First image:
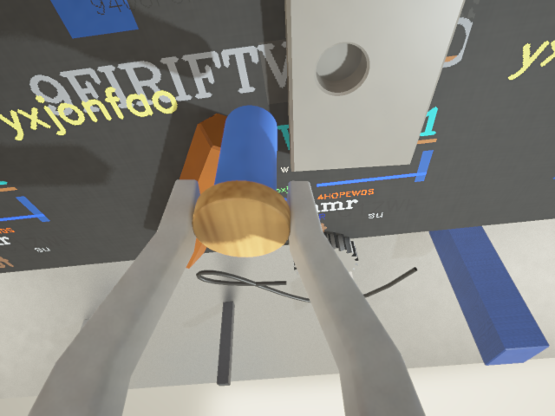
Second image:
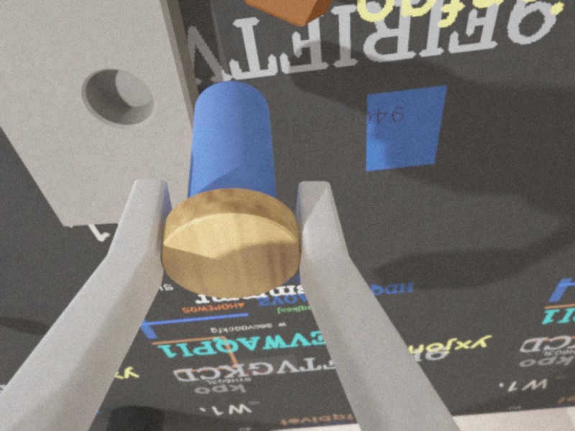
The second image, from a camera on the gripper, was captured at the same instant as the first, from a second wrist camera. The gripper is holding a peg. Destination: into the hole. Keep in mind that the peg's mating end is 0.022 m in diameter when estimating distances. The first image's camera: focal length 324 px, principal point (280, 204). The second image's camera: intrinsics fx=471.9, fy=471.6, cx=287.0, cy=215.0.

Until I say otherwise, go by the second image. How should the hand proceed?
Shift the peg 35 mm to the left and 25 mm further from the camera. Then slide it straight in.
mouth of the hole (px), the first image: (341, 70)
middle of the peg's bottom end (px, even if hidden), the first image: (251, 125)
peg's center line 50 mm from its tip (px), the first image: (243, 216)
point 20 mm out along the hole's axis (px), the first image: (349, 94)
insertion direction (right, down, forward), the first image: [-0.04, -0.75, 0.66]
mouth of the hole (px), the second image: (119, 100)
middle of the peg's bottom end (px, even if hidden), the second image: (232, 109)
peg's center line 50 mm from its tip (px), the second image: (232, 239)
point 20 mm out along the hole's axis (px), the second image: (107, 137)
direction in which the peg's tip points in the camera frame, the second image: [-0.08, -0.75, 0.66]
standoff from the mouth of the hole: 23 mm
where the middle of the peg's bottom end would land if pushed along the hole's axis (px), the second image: (234, 67)
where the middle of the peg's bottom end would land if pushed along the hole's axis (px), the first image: (252, 96)
